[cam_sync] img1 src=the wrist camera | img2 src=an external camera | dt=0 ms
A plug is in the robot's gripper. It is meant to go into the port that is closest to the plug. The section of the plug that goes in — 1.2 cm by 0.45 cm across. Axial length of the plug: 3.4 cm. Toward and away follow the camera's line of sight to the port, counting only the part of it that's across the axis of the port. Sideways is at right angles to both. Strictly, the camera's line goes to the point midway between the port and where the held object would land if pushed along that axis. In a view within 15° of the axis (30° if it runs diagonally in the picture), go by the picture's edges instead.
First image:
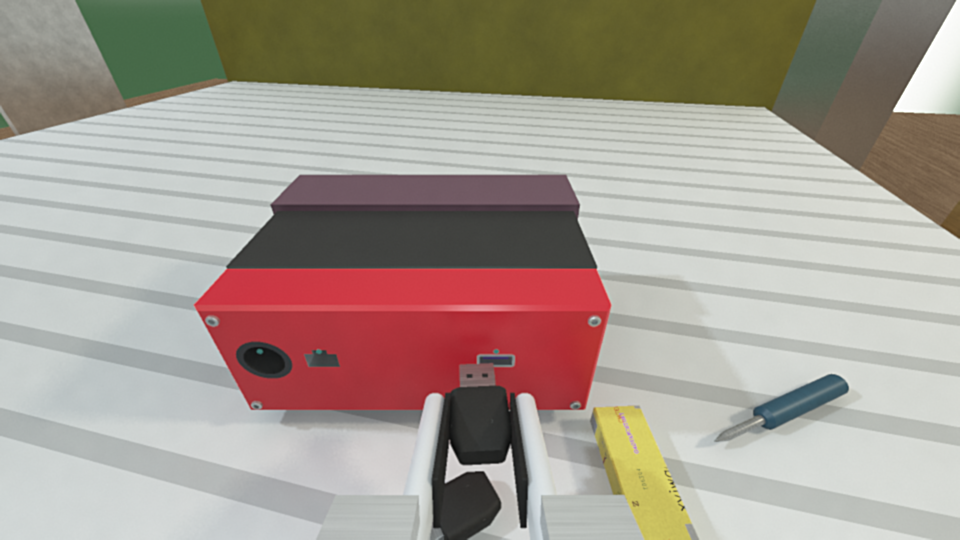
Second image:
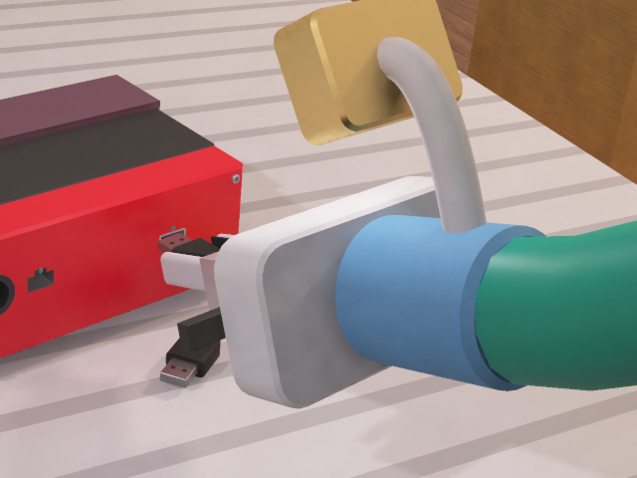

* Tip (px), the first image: (476, 367)
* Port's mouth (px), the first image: (495, 360)
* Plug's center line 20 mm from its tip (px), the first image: (479, 415)
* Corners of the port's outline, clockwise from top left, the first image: (479, 356), (512, 356), (511, 365), (479, 365)
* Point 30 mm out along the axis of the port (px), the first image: (498, 433)
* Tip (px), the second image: (168, 241)
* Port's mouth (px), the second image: (172, 238)
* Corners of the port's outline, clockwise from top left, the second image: (161, 237), (184, 229), (183, 239), (160, 246)
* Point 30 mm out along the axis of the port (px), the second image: (213, 267)
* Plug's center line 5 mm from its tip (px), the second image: (175, 245)
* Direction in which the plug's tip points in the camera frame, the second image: [-0.70, -0.38, 0.60]
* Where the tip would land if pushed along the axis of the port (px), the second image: (159, 234)
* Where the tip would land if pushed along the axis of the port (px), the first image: (476, 352)

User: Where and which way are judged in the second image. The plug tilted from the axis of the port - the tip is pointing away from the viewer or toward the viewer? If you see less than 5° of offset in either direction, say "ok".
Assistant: ok

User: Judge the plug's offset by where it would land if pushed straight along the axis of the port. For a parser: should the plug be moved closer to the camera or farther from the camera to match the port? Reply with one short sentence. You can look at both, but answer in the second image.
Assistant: It should be moved farther from the camera.

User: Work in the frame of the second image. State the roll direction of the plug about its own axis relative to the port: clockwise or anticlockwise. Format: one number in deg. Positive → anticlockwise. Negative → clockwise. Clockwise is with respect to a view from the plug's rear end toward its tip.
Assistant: 0.0

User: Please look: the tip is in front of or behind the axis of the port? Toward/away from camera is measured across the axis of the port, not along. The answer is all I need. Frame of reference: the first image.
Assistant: In front

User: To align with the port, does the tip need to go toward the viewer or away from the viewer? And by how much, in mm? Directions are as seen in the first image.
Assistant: Away, 4.4 mm
